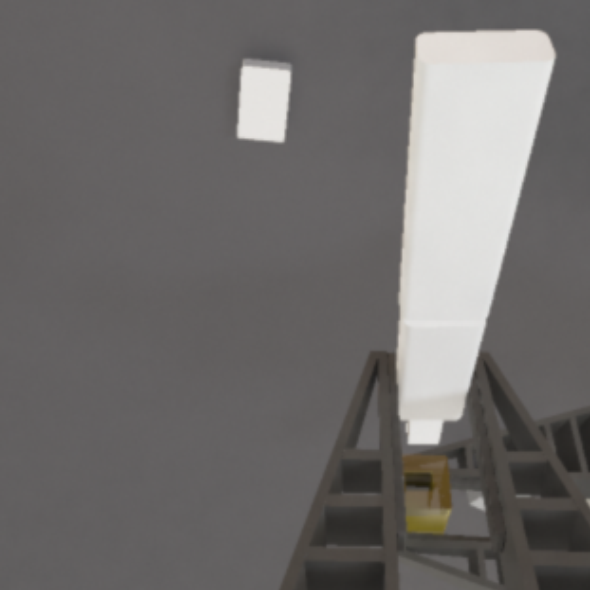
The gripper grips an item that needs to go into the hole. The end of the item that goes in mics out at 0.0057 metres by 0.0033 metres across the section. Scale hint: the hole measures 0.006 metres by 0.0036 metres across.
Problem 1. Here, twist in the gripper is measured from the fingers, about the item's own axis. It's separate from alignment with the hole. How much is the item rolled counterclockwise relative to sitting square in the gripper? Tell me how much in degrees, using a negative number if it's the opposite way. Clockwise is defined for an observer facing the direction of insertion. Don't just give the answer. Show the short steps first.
Across its tip, its midline runs from [407, 435] to [437, 435]
Square in the fingers, that would run from [407, 435] to [437, 436]
So it's rolled about 1° counterclockwise
Final answer: 1
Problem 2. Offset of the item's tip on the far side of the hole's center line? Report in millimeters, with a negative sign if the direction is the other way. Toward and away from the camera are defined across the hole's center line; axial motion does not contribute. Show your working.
Tip at [422, 435], hole at [419, 481]
Gap along the axis ≈ 23.5 mm
Pushed straight in, it lands at [415, 476]
Its miss has a component of 3.7 px to the far side
Scale that way ≈ 4.87 px/mm
Offset = 3.7 / 4.87 = 0.8 mm
Final answer: 0.8
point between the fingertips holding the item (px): [428, 360]
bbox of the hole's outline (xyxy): [404, 472, 433, 490]
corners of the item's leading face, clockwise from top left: [406, 427], [436, 427], [437, 444], [408, 444]
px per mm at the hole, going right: 4.7
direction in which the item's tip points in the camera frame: [0.04, 0.71, 0.71]
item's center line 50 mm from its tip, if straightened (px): [444, 297]
